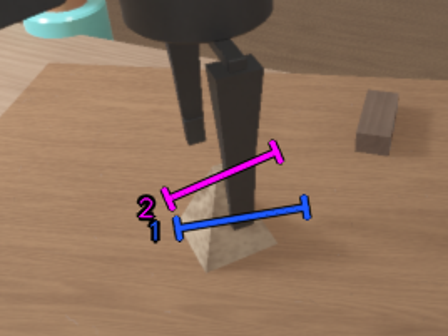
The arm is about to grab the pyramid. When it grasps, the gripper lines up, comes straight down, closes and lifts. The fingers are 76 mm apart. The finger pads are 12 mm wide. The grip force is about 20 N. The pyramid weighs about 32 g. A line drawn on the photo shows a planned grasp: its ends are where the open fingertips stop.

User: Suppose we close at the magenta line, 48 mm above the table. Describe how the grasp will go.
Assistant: It's held firmly, and lifts cleanly.
